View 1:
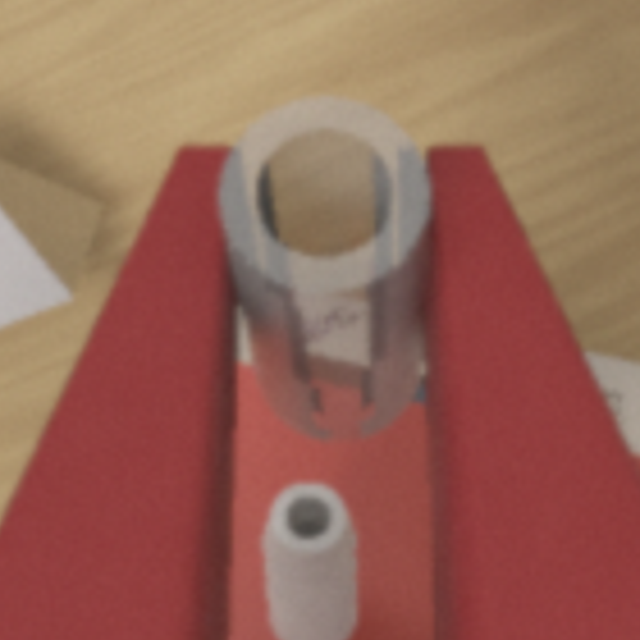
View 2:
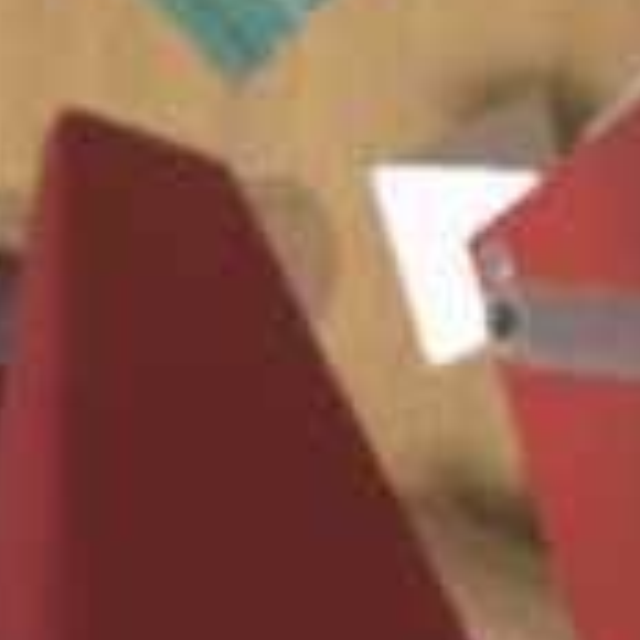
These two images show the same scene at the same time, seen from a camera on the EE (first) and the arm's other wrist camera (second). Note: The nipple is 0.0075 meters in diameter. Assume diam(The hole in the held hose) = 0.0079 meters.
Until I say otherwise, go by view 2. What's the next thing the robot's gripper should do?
Swing the held hose's rear end 9 degrees toward the top of the picture and 7 degrees further from the camera, pivoting on its leading end. Shift the held hose 3 mm toward the bottom of the picture. Then push it straight on.
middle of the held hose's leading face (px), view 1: (338,361)
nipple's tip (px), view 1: (308,517)
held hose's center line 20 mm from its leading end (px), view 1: (330,268)
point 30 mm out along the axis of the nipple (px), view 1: (298,333)
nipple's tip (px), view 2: (503,320)
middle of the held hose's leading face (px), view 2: (289,253)
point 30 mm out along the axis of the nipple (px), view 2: (196,287)
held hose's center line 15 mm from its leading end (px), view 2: (136,265)
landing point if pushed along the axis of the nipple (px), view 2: (508,279)
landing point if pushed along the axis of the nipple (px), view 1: (341,492)

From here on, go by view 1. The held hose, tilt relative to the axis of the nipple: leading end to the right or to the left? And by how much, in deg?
1 degree right

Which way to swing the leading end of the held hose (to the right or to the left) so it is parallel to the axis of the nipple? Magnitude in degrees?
1 degree left
